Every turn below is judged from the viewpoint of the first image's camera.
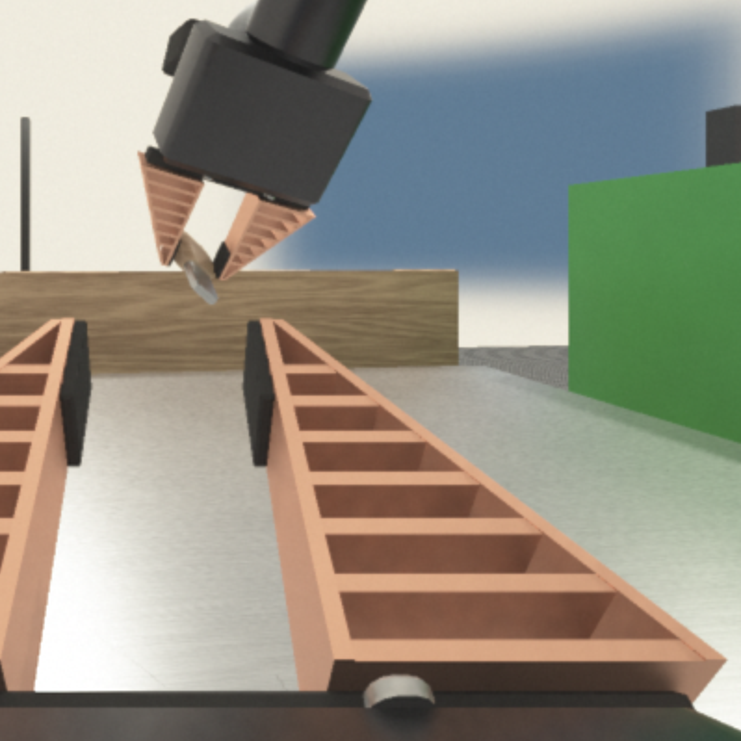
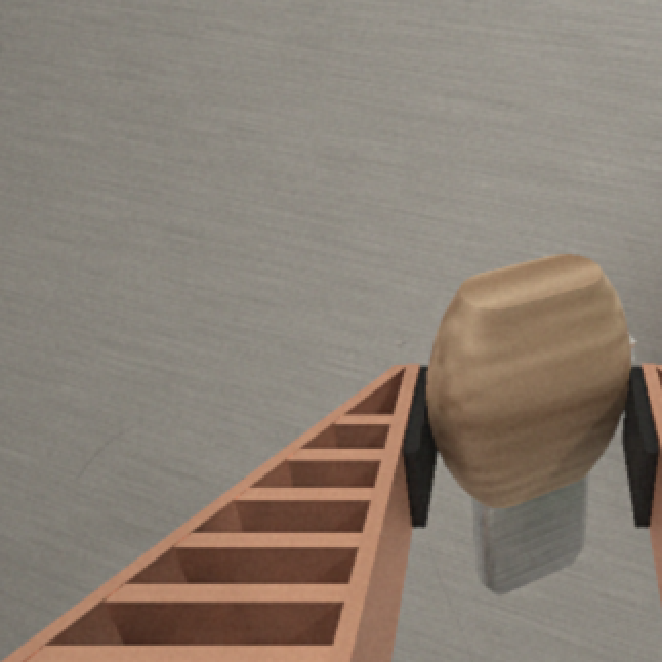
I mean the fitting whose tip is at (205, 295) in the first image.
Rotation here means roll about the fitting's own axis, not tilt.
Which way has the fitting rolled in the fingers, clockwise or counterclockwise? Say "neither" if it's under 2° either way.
clockwise

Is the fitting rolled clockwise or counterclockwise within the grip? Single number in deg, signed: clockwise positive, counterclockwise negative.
27
